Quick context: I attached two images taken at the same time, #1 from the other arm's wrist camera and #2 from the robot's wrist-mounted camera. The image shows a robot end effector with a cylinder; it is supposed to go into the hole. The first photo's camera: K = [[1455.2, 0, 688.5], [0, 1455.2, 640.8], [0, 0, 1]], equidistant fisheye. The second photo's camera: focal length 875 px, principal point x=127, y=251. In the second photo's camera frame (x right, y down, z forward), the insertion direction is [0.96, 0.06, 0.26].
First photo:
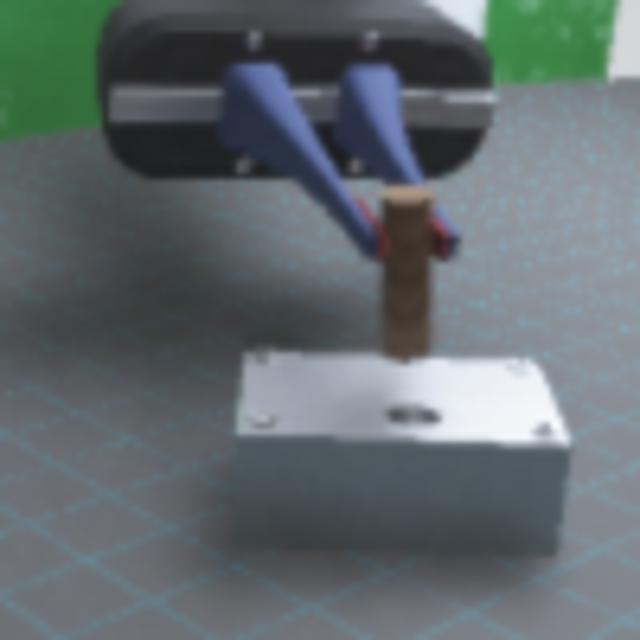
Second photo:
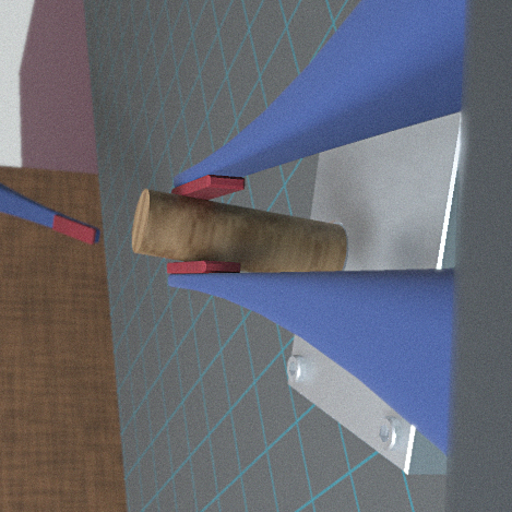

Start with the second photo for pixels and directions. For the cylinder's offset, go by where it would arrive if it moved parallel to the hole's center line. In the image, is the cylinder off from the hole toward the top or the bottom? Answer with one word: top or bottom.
bottom
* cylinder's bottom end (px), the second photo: x=332, y=254

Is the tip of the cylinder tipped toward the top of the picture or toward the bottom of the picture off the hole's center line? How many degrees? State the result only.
down, 5.6°

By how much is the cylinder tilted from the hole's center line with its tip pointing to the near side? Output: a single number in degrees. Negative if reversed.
3.1

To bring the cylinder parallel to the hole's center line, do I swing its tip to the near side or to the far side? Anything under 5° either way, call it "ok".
ok
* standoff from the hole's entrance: 8.7 mm
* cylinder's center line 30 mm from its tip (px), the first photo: x=406, y=228
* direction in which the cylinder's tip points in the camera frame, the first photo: [-0.09, 0.82, 0.57]
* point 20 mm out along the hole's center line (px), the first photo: x=421, y=329
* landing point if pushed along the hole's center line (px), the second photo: x=372, y=257
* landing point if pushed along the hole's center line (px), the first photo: x=402, y=388
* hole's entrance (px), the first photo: x=414, y=415
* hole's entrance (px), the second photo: x=332, y=251
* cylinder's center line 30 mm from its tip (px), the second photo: x=183, y=228

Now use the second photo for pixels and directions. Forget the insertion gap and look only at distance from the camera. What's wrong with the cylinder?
Too close to the camera.
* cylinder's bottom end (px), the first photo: x=405, y=352
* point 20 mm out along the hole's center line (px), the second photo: x=245, y=245

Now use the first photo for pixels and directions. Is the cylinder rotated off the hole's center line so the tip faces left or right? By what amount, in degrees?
right, 4.7°

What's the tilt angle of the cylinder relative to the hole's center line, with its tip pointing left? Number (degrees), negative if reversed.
-4.7

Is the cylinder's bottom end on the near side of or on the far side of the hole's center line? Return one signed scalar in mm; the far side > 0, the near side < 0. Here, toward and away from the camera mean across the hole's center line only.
16.0

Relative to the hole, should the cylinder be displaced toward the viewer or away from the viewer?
Toward the viewer
